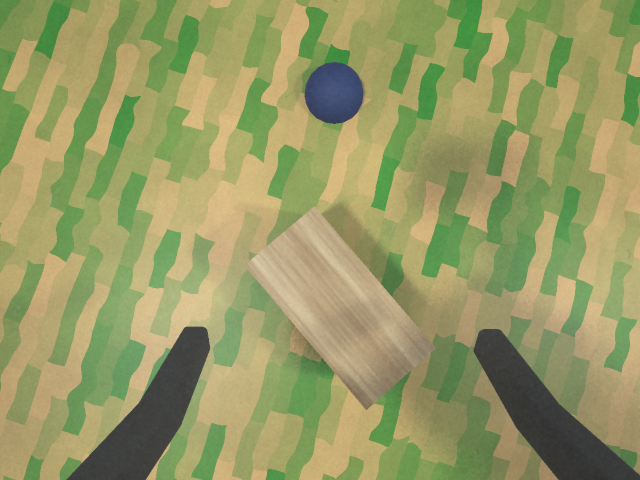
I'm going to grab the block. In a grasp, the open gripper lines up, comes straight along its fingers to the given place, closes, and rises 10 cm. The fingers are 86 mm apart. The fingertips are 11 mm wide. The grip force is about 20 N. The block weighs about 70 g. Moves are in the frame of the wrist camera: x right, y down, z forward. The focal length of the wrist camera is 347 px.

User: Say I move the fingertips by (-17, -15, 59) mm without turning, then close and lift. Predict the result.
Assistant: A finger hits the block on the way in.

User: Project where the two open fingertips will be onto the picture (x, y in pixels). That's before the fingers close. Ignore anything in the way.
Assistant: (212, 275) and (388, 277)

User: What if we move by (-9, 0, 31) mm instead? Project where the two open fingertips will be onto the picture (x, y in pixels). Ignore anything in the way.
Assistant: (211, 317) and (420, 319)
